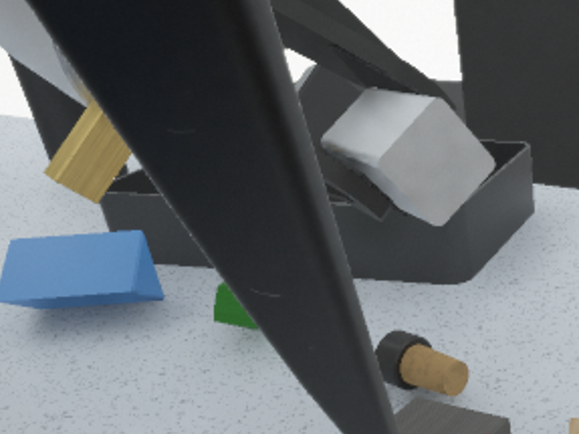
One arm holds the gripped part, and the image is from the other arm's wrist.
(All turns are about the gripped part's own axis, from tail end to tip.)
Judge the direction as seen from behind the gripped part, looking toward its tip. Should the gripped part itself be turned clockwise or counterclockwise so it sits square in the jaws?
Clockwise
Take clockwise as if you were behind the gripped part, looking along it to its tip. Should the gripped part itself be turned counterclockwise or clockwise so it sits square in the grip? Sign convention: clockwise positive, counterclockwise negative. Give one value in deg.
8
